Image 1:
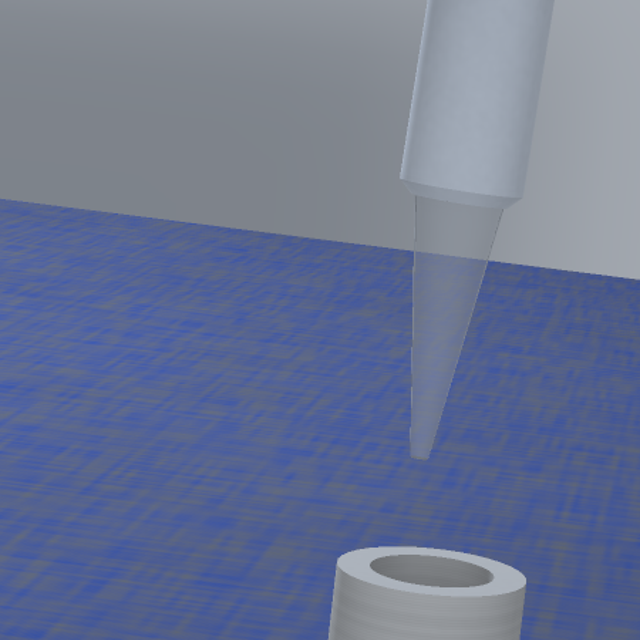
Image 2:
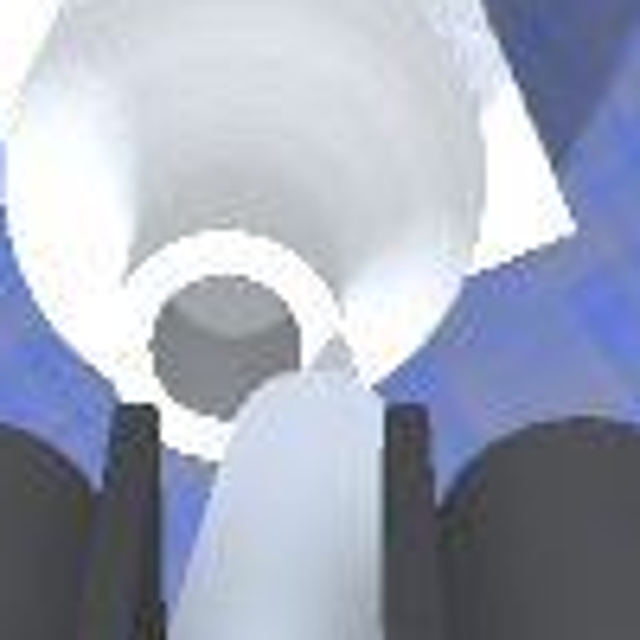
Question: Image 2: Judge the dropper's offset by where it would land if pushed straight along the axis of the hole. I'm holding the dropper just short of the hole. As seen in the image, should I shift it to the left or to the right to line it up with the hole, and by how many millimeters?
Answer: To the left, 6.9 mm

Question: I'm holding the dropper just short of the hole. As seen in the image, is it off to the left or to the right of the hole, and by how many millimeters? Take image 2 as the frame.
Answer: To the right, 6.9 mm

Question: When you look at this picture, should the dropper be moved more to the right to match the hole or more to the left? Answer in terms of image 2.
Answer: left

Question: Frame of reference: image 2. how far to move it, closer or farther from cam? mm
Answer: farther, 3.7 mm

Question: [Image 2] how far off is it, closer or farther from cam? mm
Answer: closer, 3.7 mm

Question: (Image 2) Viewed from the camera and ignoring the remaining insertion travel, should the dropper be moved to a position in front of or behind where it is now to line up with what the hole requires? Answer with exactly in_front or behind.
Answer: behind

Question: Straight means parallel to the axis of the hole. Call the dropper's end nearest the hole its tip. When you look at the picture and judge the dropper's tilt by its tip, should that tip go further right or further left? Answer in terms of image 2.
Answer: The tip should go further left.

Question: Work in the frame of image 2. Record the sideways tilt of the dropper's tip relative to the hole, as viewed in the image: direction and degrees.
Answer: Right, 4°

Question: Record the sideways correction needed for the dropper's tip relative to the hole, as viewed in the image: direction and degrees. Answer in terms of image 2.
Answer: Left, 4°
